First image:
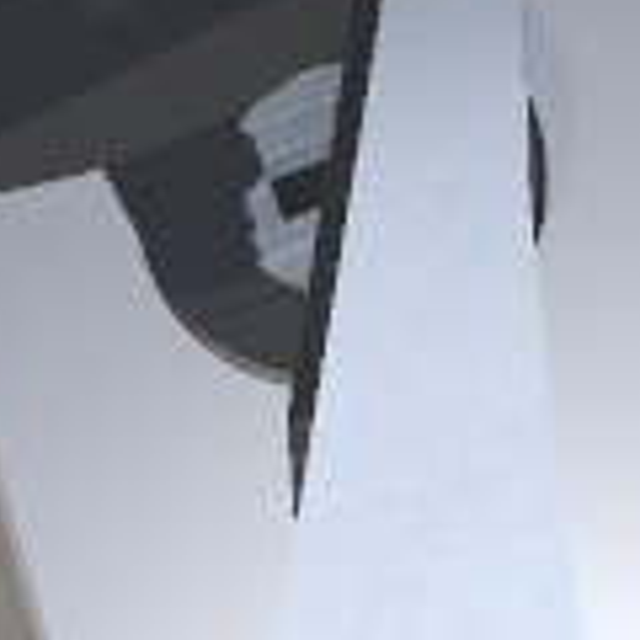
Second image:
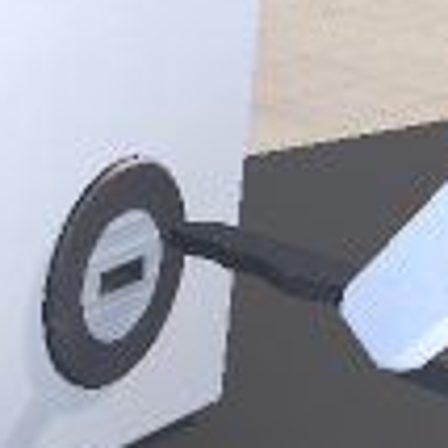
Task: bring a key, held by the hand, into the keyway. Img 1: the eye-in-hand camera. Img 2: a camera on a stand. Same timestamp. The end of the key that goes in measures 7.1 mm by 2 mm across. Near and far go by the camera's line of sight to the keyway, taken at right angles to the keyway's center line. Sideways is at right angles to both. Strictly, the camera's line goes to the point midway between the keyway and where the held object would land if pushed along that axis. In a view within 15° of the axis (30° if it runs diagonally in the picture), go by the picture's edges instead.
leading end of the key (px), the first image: [233, 266]
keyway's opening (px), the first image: [340, 176]
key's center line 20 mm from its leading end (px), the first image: [180, 149]
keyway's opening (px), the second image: [121, 276]
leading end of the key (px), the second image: [174, 233]
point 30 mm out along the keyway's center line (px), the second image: [383, 356]
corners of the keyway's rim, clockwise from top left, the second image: [100, 273], [145, 254], [143, 278], [98, 298]
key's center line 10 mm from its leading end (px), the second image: [258, 260]
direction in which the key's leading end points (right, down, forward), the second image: [-0.78, -0.37, 0.51]
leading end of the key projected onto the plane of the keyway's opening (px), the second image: [165, 230]
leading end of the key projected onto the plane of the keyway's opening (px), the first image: [235, 271]

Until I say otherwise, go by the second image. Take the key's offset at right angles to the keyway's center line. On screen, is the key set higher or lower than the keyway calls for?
higher

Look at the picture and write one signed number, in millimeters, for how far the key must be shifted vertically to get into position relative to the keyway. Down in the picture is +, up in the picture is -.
+5.4 mm

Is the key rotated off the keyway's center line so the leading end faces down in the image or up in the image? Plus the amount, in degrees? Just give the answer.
1 degree up

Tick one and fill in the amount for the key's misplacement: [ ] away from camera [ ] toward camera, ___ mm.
Away from camera, 5.4 mm

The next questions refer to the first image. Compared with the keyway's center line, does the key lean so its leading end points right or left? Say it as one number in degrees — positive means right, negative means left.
0

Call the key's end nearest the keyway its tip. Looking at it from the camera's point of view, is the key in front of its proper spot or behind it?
front

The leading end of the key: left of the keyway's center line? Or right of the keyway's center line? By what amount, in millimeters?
7.1 mm left
